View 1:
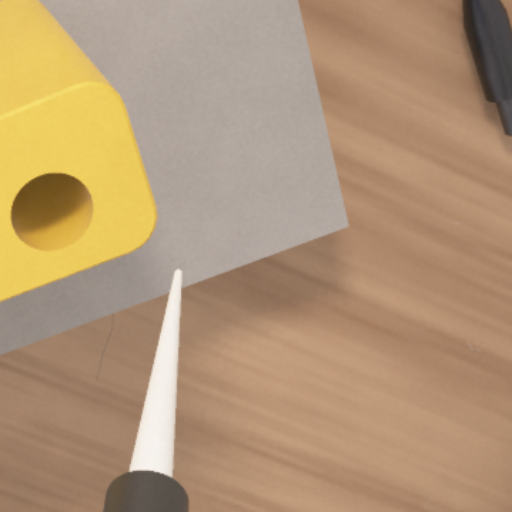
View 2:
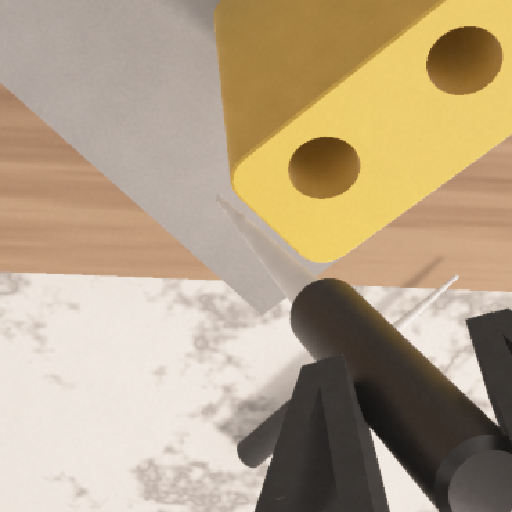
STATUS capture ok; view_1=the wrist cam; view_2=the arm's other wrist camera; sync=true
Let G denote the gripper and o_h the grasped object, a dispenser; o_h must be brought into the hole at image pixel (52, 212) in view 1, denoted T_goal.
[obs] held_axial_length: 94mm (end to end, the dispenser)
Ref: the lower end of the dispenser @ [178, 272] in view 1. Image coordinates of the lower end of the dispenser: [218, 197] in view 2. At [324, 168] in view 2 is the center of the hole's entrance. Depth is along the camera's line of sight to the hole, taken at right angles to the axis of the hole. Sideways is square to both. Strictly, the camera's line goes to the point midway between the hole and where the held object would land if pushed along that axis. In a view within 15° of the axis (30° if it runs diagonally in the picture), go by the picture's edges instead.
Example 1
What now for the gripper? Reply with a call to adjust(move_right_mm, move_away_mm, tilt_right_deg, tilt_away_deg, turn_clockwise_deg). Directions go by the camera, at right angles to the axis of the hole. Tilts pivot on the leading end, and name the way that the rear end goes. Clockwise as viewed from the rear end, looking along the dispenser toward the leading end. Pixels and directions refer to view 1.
adjust(-11.9, -15.3, 19, 1, 0)
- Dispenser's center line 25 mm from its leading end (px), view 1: [165, 367]
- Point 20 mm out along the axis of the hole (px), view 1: [74, 260]
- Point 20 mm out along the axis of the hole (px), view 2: [339, 230]
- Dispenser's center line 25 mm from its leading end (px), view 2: [261, 244]
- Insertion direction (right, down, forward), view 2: [0.00, -0.48, 0.88]
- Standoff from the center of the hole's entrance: 9.3 mm
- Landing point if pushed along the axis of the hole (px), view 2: [215, 170]
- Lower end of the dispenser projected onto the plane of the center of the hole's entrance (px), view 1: [163, 250]
